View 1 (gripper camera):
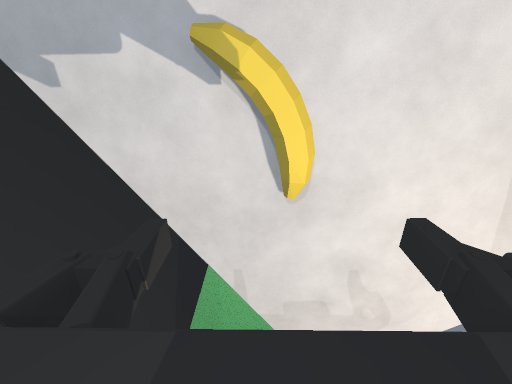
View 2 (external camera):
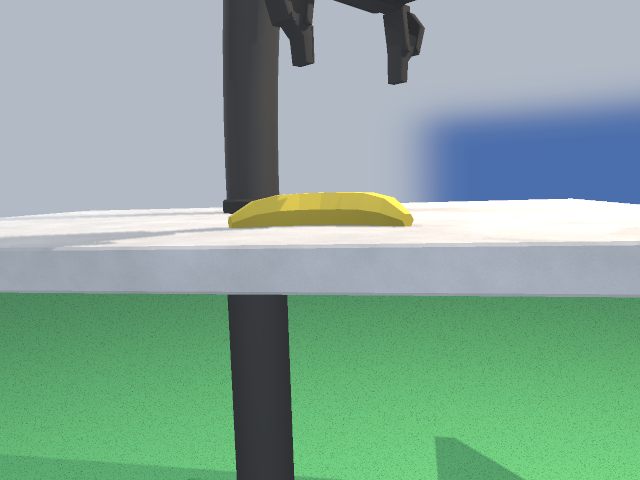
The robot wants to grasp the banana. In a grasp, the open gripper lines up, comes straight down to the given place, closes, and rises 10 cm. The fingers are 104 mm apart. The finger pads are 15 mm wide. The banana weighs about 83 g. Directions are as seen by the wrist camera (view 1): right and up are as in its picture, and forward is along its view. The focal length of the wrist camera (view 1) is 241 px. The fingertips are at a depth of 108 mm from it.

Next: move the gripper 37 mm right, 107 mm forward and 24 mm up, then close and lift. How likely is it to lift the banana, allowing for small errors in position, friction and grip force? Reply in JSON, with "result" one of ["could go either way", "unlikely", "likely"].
{"result": "unlikely"}

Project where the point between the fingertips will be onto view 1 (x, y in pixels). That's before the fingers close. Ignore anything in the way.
(311, 185)

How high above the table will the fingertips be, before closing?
14 mm
